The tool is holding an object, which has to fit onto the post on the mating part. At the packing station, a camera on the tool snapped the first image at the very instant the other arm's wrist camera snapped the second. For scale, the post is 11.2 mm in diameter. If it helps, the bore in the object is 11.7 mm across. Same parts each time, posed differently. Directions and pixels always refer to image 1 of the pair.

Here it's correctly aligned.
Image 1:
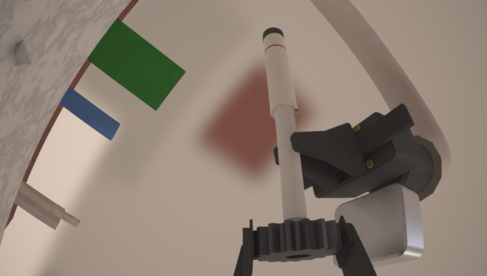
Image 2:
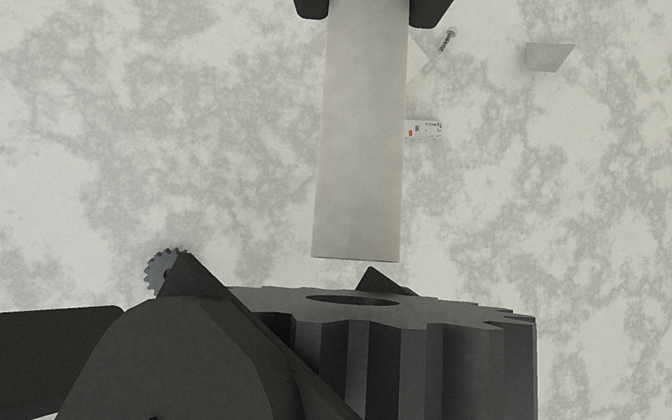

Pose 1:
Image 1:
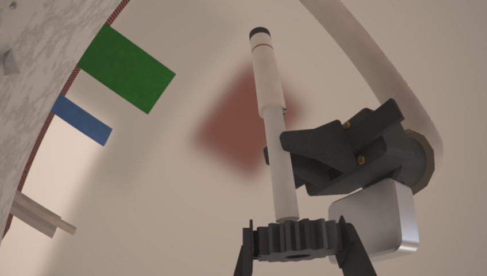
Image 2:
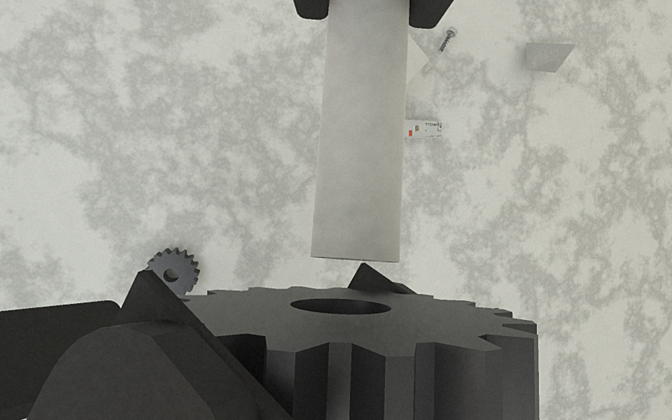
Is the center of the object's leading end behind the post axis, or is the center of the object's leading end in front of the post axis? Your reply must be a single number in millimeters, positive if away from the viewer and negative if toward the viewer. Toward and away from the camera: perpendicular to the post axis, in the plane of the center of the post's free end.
+0.7
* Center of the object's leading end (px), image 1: (296, 230)
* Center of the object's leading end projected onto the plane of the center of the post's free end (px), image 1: (294, 219)
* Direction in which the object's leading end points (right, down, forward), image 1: [0.00, -0.83, 0.56]

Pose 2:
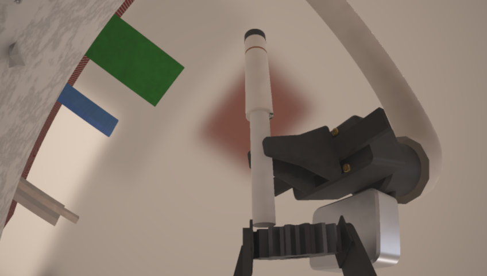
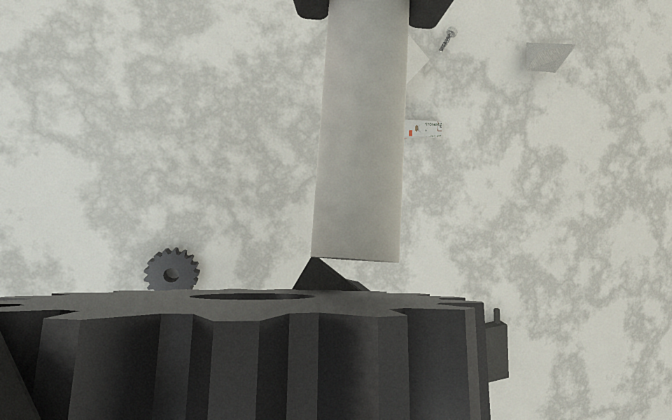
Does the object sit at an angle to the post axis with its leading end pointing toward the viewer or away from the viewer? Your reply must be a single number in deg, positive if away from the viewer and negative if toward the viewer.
-3.6
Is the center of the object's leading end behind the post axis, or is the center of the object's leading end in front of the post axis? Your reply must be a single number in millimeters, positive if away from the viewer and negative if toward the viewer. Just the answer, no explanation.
-1.5
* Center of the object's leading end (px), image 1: (296, 231)
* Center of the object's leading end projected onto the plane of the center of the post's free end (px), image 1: (295, 222)
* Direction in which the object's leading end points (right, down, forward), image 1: [0.00, -0.87, 0.49]

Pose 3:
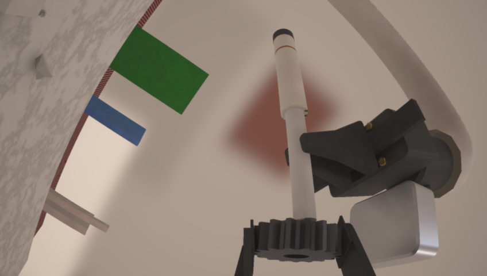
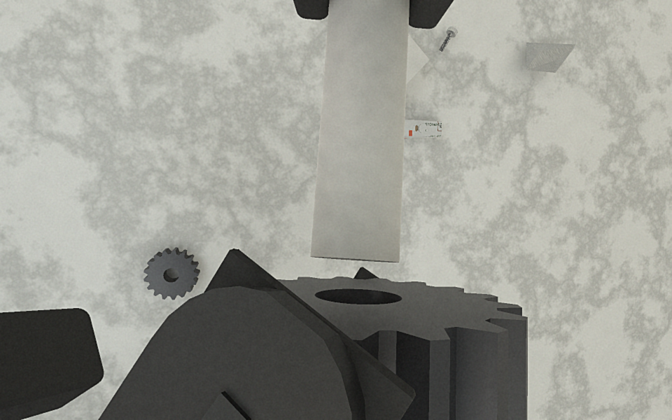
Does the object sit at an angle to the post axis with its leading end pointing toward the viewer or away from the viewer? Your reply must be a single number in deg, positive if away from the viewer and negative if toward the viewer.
+1.4
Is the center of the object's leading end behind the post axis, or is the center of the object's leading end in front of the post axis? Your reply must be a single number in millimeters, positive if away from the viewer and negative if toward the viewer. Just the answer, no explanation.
-1.4
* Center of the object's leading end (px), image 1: (297, 230)
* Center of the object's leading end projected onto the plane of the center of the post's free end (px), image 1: (297, 220)
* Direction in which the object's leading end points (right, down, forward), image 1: [0.12, -0.82, 0.56]
